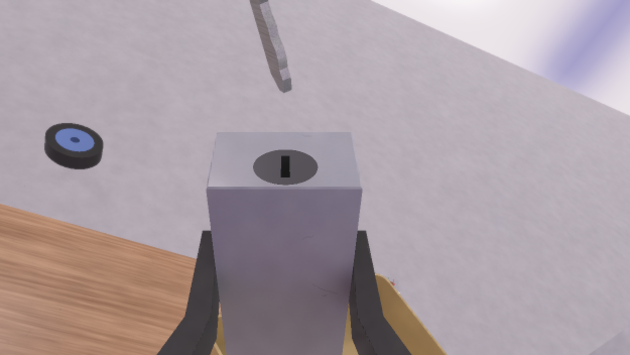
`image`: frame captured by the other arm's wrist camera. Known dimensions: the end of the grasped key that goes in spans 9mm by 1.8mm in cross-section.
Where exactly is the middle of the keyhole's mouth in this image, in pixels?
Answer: (285, 166)

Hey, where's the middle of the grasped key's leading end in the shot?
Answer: (285, 90)

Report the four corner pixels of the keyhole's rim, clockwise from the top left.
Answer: (281, 156), (289, 156), (290, 177), (280, 177)

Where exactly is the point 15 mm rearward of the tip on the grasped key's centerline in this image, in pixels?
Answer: (264, 14)

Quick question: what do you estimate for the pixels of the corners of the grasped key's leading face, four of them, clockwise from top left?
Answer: (279, 90), (287, 87), (291, 89), (283, 93)

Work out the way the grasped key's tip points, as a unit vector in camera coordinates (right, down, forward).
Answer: [0.27, 0.76, 0.59]

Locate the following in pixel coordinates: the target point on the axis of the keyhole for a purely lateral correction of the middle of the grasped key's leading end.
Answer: (285, 92)

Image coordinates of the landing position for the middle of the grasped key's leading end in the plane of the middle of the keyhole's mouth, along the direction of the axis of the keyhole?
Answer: (285, 163)

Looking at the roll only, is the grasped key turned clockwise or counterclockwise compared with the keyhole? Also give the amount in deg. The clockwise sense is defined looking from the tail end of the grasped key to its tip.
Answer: counterclockwise, 21.4°

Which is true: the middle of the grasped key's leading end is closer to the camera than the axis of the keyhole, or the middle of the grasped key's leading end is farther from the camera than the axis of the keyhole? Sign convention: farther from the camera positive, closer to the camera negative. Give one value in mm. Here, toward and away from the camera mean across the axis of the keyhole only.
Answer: 1

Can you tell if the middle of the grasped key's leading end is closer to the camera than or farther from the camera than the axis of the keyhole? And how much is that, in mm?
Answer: farther, 1 mm

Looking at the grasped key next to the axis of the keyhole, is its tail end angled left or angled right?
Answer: left

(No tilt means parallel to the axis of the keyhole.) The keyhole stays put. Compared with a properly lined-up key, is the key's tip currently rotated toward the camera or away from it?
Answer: The tip is rotated 5.8° toward the camera.
